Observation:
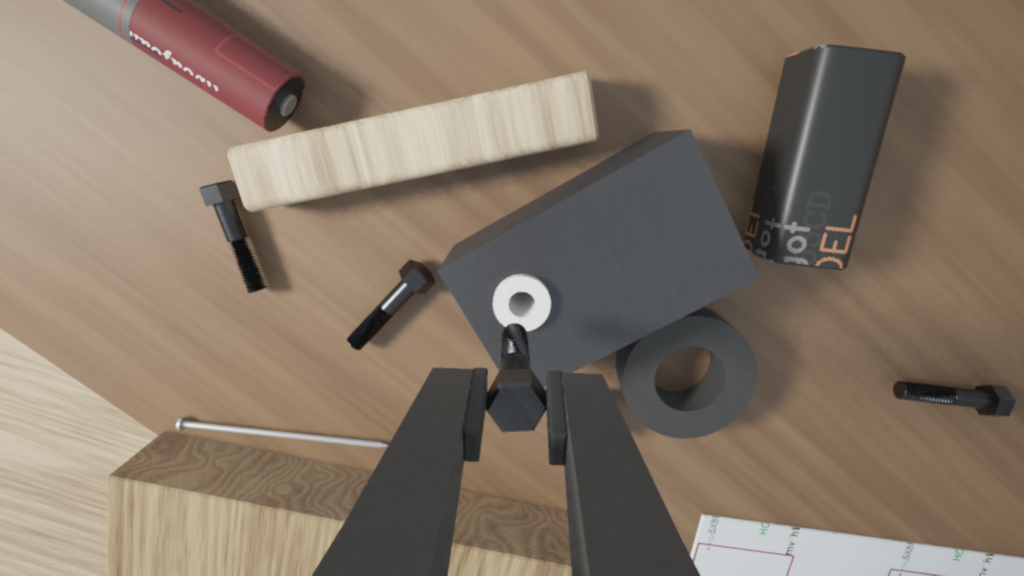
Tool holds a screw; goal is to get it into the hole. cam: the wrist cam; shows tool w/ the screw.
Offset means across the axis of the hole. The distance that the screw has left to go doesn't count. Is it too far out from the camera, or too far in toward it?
Too far out from the camera, 3.5 mm.

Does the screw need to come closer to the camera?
Yes.

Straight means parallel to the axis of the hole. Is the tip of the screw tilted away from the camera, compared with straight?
No

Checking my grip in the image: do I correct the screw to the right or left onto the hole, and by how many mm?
Right, 1.6 mm

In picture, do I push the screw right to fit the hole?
Yes

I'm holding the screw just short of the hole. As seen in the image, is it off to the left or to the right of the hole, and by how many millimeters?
To the left, 1.6 mm
